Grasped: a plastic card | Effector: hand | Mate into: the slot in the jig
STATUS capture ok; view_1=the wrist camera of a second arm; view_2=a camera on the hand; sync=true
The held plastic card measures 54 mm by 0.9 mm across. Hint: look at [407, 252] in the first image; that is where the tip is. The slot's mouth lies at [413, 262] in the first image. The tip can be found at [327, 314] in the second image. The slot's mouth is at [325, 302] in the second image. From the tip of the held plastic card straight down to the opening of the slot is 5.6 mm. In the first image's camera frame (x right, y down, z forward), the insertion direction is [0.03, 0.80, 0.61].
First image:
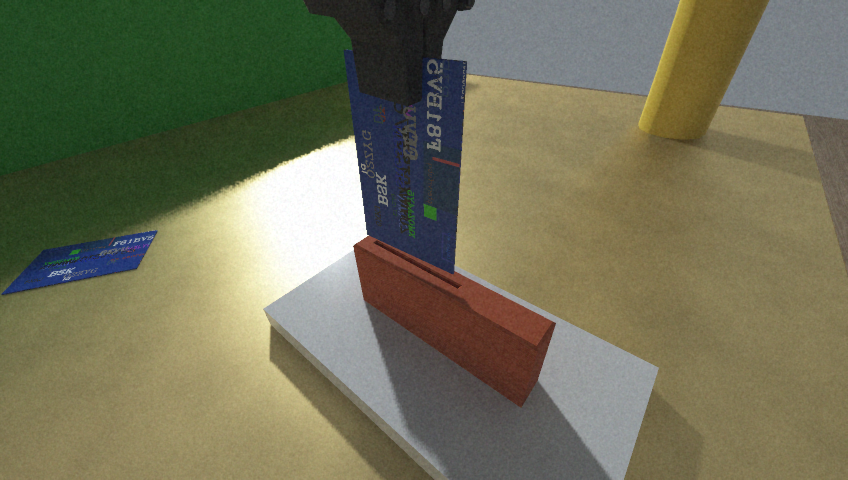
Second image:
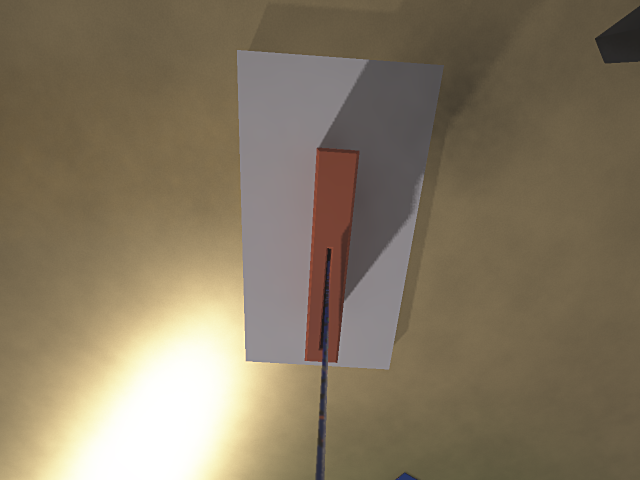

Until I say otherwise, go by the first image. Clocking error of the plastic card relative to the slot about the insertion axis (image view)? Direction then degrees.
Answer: CCW 3 deg
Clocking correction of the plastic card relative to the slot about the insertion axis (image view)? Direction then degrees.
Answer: CW 3 deg
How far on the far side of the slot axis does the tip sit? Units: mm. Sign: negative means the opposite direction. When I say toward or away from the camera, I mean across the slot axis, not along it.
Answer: 1.1
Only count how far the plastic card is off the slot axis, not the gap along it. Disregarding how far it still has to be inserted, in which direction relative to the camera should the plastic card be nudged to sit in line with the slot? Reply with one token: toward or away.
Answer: toward
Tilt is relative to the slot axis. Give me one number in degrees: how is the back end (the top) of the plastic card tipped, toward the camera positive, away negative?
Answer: -2°
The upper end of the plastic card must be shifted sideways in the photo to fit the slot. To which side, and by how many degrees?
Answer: Left, 2°
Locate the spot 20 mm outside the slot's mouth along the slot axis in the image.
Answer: [411, 229]
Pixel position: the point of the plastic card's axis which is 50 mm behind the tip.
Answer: [402, 155]
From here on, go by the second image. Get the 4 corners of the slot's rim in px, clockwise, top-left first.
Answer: [327, 249], [331, 250], [323, 348], [320, 348]
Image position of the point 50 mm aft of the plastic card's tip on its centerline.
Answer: [324, 416]
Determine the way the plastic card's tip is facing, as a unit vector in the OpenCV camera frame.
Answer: [0.05, -0.31, 0.95]
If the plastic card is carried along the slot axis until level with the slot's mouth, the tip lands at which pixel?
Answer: [327, 308]
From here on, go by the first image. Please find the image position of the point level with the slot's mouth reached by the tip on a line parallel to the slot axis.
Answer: [407, 261]
